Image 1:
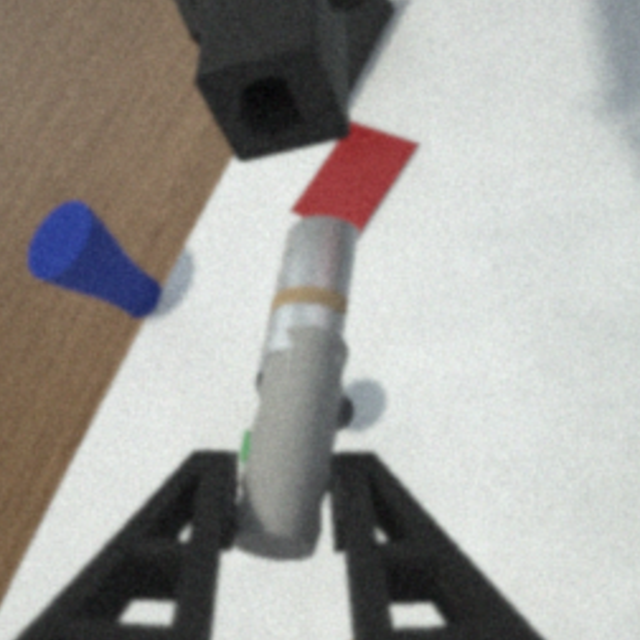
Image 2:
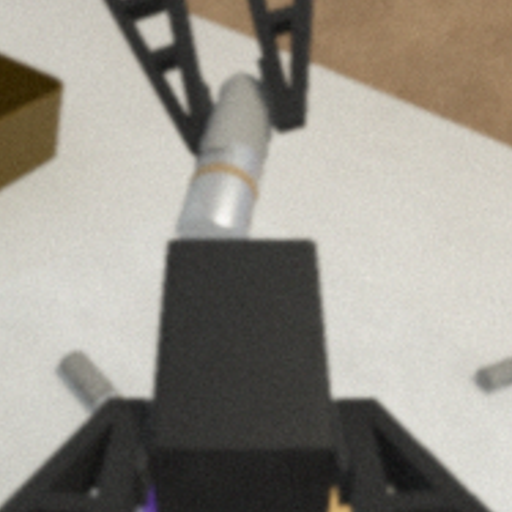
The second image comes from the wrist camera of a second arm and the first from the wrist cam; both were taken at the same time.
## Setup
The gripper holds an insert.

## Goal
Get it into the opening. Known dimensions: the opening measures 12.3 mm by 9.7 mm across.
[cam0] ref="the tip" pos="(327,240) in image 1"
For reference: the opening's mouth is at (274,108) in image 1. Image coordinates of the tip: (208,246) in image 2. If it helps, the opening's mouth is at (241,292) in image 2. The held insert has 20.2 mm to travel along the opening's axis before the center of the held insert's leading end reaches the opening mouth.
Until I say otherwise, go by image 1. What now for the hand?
Tilt the insert's back end 8° to the right and 3° toward the viewer, pivoting on its tip. Turn it 32° anticlockwise, as seen from its back end. Move the insert 8.2 mm to the left and 7.3 mm toward the viewer. Then guide it straight in.
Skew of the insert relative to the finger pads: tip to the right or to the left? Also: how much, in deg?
9° right
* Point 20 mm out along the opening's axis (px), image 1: (269,204)
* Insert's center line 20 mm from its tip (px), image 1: (305,363)
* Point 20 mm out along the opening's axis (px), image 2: (241,200)
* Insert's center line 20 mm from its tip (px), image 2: (228,172)
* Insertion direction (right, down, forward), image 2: [0.03, 0.57, -0.82]
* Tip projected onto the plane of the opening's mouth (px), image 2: (204,340)
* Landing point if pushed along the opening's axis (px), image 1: (326,143)
